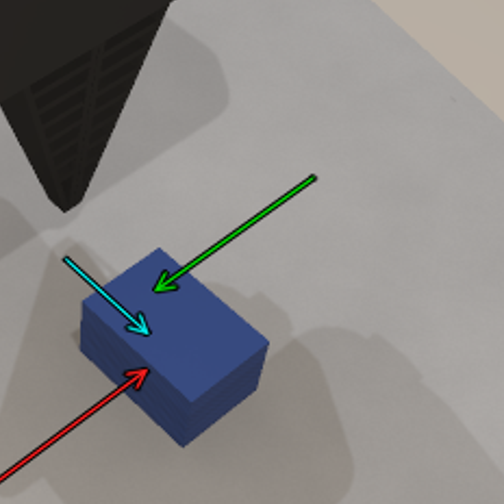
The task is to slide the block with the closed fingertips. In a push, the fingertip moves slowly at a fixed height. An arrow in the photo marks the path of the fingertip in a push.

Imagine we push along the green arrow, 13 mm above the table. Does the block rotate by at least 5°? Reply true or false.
true
